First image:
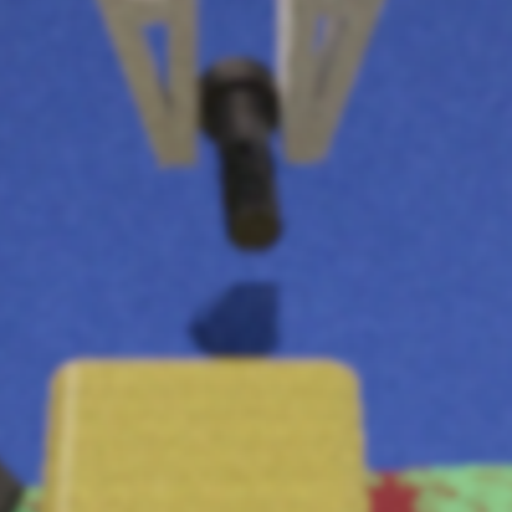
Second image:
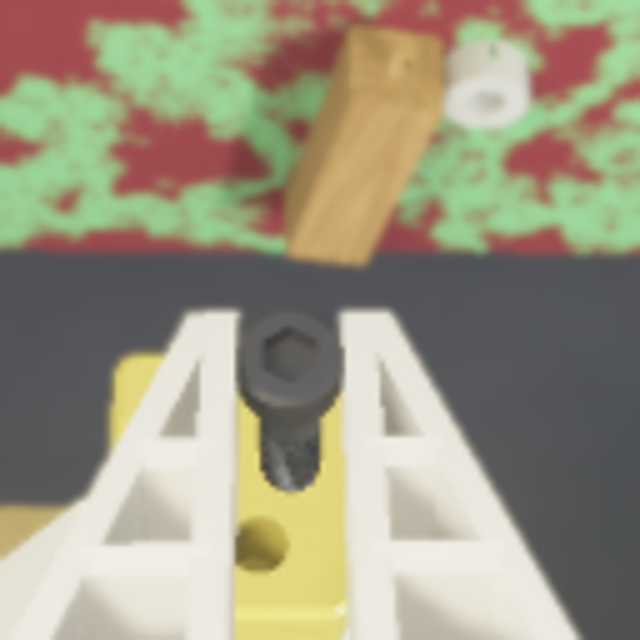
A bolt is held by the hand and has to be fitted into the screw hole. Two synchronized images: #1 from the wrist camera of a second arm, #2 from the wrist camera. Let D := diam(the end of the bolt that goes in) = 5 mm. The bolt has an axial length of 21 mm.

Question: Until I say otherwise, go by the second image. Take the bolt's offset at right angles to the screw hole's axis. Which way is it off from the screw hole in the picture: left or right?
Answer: Right
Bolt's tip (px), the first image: (254, 232)
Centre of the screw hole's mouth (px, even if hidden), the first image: (237, 421)
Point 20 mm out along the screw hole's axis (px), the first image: (234, 251)
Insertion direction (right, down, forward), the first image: [0.00, 0.70, -0.71]
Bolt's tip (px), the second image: (290, 465)
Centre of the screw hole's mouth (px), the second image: (258, 544)
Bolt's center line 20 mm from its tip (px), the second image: (289, 357)
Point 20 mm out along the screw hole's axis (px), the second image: (269, 459)
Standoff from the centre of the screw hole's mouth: 21.3 mm
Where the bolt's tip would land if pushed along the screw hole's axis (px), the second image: (276, 555)
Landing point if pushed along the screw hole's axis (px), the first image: (260, 411)
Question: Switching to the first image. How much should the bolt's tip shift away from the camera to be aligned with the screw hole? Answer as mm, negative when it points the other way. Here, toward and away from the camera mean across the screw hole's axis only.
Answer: 0.9
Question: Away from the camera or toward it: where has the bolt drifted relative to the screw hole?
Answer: Toward it
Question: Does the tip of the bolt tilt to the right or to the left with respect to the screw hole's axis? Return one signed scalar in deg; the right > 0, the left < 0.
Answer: 3
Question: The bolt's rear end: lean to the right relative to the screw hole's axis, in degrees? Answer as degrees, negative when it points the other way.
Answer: -3
